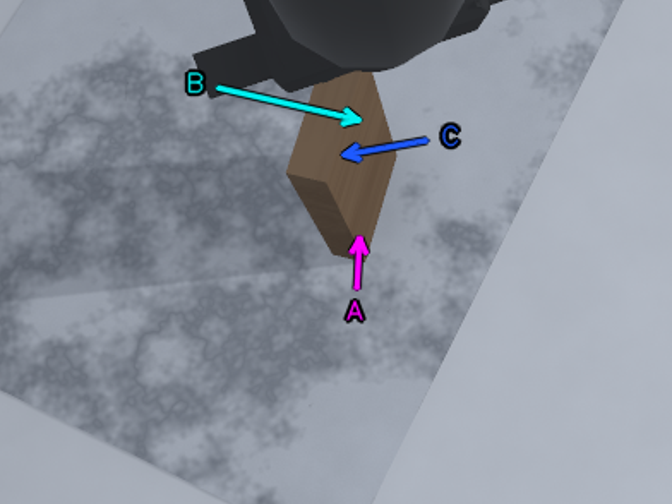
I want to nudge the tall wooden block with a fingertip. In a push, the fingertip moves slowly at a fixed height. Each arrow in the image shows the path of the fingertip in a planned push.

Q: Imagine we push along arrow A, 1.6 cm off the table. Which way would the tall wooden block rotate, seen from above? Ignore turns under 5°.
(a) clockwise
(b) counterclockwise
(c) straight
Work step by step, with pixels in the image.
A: The push goes from (357, 287) to (359, 238).
In the image, it goes mostly up.
The center of mass is at (348, 163). Projected to the push's height, it's at (360, 193).
The push's line passes through the center of mass.
Pushing up, through the center of mass, slides it with almost no turn.
Answer: c
